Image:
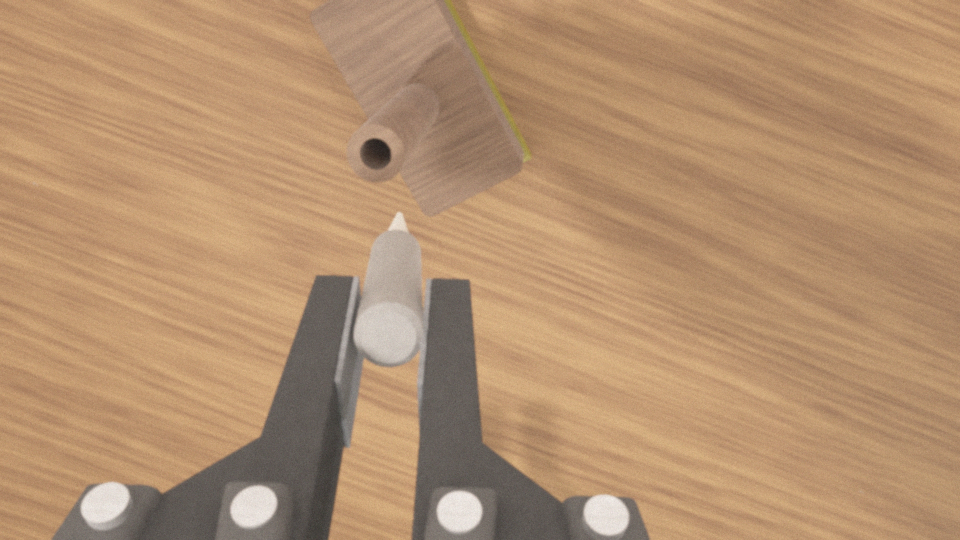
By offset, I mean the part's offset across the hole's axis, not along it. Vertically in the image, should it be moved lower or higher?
Higher

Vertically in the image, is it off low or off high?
Low

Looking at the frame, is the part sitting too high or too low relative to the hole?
Too low

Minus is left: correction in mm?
-5.3 mm

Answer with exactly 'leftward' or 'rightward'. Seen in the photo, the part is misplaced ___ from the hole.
rightward

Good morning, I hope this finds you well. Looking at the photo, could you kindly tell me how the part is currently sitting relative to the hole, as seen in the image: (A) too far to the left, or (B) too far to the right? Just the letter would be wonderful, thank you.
B

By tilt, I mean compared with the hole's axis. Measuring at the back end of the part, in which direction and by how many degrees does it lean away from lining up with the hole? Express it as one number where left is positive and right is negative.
-9.1°

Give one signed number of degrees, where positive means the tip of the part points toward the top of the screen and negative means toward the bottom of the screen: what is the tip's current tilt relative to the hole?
-6.1

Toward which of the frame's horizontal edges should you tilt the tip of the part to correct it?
Toward the top edge

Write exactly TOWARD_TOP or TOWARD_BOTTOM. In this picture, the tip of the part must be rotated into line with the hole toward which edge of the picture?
TOWARD_TOP
